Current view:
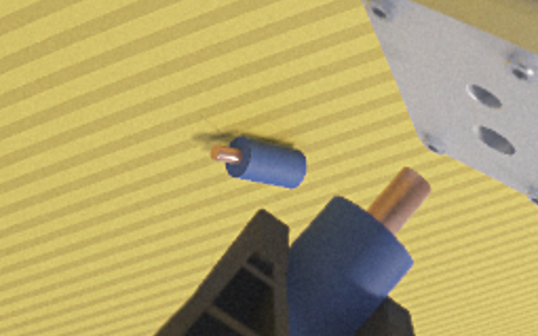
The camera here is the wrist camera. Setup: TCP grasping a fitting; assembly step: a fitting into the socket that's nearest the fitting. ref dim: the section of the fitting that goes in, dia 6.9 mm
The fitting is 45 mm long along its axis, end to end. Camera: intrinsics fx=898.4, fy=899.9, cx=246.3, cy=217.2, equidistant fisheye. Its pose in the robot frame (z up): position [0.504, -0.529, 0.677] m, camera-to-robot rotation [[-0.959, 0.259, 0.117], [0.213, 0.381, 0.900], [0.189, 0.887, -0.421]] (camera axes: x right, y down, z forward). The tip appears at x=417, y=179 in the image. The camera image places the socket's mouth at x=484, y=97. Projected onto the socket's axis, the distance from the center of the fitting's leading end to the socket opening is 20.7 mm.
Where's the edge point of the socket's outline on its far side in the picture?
x=480, y=102

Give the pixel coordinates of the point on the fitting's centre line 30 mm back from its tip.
x=307, y=306

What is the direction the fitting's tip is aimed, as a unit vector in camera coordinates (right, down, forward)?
[0.67, -0.73, 0.14]

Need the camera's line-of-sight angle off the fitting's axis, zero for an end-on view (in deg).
73 deg

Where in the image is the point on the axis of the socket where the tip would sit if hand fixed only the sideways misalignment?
x=427, y=188

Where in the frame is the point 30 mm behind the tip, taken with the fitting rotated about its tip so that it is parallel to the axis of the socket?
x=326, y=321

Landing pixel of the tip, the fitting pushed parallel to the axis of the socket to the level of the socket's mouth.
x=474, y=87

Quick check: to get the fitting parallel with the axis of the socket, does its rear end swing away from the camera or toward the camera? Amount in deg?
Away, 3 deg

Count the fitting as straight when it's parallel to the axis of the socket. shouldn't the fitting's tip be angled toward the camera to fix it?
yes

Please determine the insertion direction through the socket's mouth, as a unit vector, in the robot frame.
[-0.73, -0.10, -0.67]

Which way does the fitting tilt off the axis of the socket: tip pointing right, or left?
Right

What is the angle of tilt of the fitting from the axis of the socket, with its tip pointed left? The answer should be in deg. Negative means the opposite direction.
-8

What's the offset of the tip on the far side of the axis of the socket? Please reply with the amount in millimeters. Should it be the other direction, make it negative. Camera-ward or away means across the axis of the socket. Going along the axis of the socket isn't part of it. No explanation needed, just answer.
-1.9

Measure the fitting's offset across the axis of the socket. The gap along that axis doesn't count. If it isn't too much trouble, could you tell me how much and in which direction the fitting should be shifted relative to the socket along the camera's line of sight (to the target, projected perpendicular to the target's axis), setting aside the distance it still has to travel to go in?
1.9 mm away from the camera

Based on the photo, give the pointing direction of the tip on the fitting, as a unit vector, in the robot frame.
[-0.81, -0.02, -0.58]

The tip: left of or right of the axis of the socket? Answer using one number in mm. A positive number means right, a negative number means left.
-2.4

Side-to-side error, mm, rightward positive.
-2.4 mm

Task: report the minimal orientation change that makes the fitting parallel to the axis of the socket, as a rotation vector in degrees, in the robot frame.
[-3, -7, 4]
